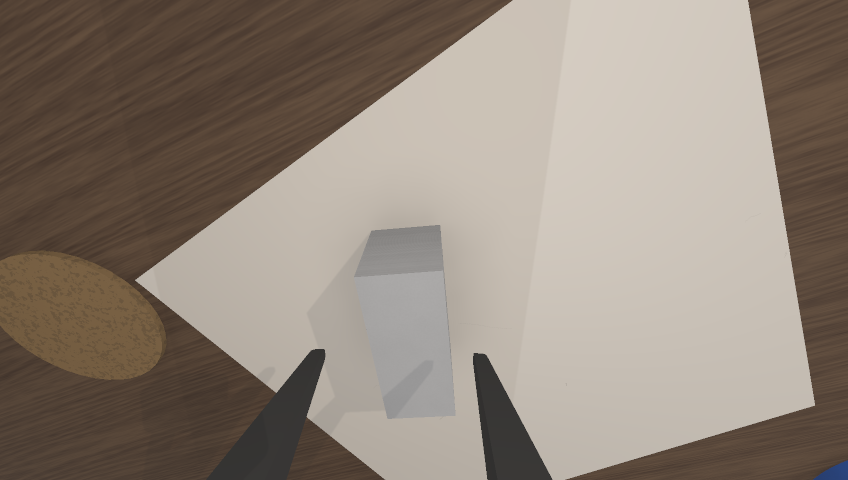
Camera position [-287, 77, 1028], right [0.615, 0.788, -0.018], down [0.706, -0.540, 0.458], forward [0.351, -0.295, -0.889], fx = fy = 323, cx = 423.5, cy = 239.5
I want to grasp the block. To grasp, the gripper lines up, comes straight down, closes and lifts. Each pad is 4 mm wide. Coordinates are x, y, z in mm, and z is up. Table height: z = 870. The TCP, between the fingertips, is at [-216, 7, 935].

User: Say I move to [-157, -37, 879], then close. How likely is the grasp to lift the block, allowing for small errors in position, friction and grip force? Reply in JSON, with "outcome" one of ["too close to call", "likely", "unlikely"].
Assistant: {"outcome": "too close to call"}

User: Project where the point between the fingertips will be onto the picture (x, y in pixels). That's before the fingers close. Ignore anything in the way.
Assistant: [412, 370]

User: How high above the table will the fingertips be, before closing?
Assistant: 9 mm

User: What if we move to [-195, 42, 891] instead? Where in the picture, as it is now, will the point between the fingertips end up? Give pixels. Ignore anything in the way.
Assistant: [484, 281]

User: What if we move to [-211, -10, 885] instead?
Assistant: [388, 303]

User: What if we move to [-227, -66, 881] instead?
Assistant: [301, 327]
